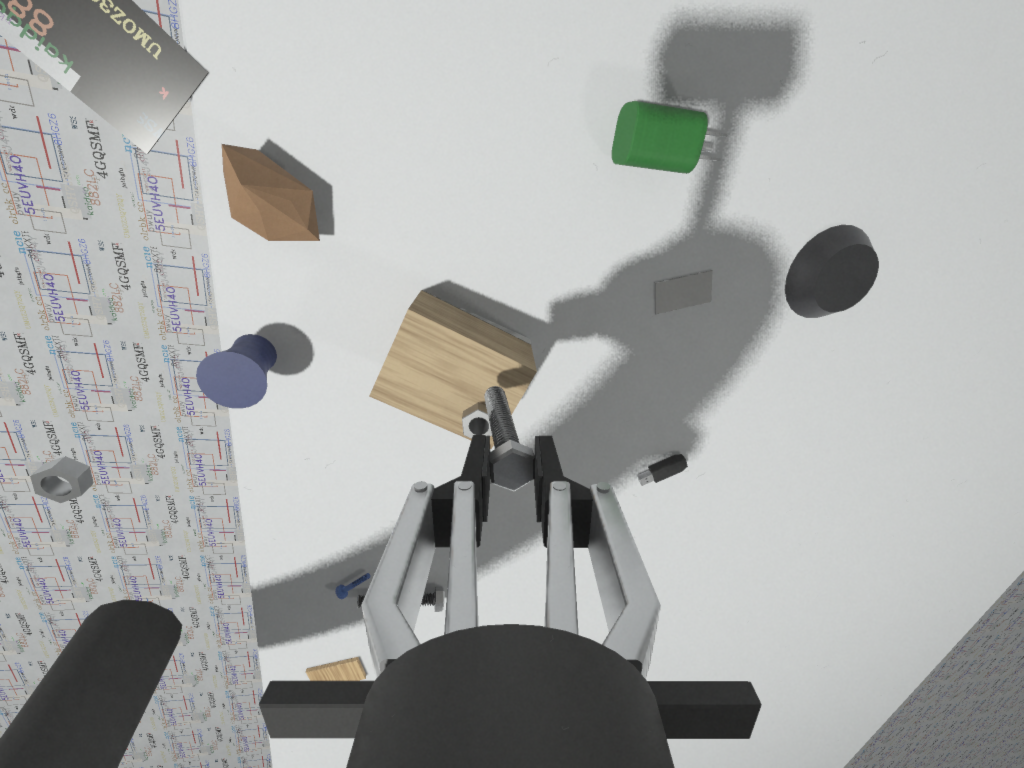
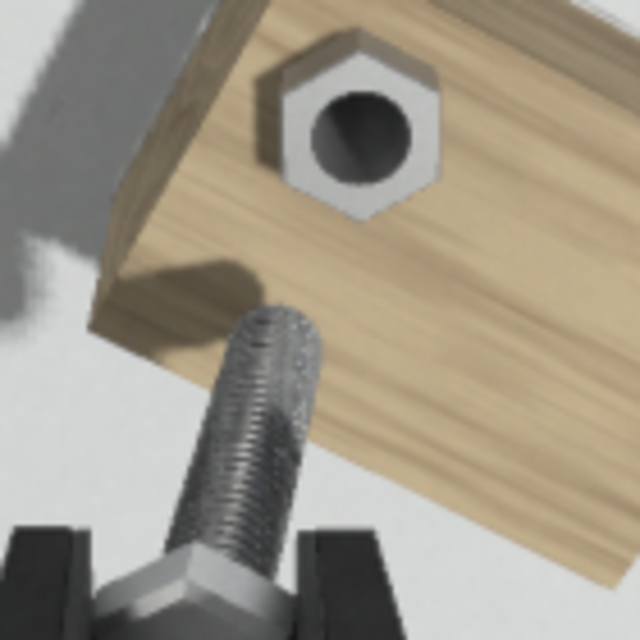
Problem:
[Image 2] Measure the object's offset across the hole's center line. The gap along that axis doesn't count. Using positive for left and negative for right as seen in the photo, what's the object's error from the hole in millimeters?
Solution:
+11.3 mm

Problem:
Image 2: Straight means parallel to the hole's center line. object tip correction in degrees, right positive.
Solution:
-6

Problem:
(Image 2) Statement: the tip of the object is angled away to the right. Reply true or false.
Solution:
true

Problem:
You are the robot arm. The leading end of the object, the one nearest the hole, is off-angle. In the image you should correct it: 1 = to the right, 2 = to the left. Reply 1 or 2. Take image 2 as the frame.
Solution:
2

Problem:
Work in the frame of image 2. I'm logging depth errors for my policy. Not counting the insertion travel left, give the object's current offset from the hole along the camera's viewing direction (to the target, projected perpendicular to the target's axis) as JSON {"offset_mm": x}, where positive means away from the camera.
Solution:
{"offset_mm": 23.6}

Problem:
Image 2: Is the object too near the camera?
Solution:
No
